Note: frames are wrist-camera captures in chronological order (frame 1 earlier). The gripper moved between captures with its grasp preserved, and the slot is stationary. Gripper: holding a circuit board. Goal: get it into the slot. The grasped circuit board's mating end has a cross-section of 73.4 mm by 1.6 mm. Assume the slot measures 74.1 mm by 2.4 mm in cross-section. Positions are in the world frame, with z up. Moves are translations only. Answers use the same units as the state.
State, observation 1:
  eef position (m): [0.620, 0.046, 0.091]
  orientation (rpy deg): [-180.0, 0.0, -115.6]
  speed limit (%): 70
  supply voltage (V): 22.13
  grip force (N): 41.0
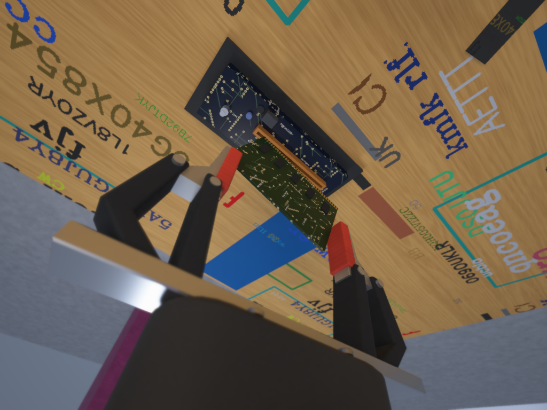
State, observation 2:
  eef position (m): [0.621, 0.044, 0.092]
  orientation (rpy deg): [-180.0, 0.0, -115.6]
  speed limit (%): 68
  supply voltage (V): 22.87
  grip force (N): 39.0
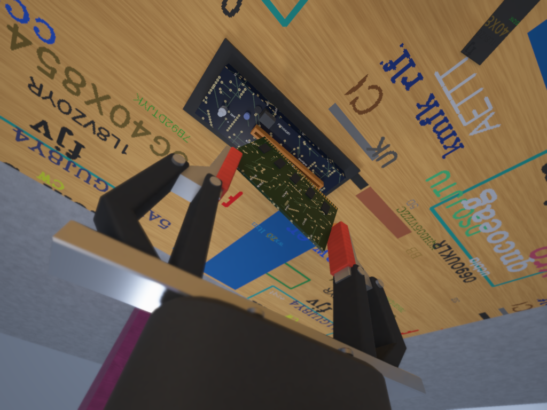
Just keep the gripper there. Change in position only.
[0.000, 0.000, 0.000]
